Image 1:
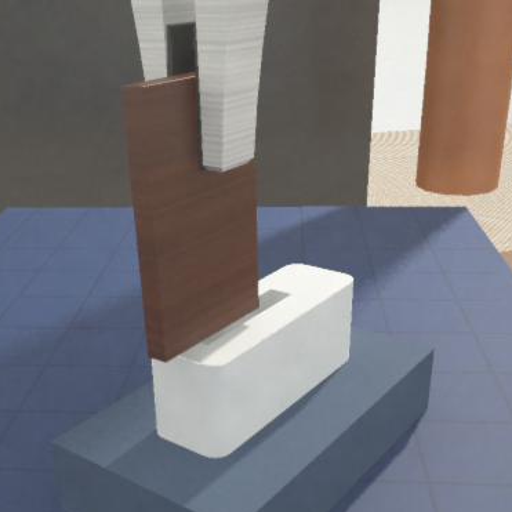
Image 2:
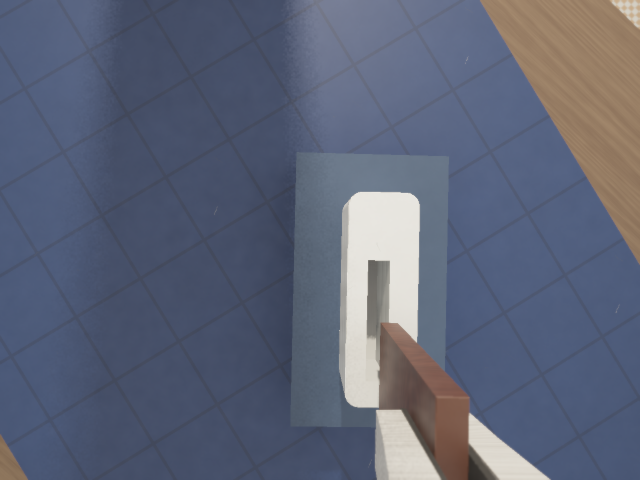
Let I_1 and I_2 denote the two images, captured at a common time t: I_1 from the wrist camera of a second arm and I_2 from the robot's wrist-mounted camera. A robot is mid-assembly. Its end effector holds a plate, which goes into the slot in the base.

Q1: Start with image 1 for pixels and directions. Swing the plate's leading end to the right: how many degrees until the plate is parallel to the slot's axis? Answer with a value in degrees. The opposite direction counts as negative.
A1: -1

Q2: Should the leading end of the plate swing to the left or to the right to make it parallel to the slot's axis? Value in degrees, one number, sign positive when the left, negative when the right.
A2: 1

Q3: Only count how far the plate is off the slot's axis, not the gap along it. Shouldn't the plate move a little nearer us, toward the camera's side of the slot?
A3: No

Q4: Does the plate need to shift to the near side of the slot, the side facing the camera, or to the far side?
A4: far

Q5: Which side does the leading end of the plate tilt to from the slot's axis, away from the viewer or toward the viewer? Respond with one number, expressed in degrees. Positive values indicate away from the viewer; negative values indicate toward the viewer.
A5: -1
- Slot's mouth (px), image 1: (241, 314)
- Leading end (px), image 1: (207, 331)
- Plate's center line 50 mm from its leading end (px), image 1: (197, 170)
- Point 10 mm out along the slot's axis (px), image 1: (241, 287)
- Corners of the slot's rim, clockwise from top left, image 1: (184, 338), (271, 288), (292, 294), (207, 345)
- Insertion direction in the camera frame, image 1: [0.03, 0.89, 0.45]
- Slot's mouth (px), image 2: (377, 320)
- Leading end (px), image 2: (387, 382)
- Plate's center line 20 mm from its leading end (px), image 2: (397, 402)
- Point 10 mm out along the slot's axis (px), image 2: (382, 325)
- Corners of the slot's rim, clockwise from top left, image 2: (367, 260), (390, 260), (387, 381), (365, 381)
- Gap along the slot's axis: 4.2 mm
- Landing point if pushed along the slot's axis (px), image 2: (385, 378)
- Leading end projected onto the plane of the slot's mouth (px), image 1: (207, 343)

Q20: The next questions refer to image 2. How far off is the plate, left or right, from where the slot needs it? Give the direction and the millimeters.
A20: 3.2 mm right

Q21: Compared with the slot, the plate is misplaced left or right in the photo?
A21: Right
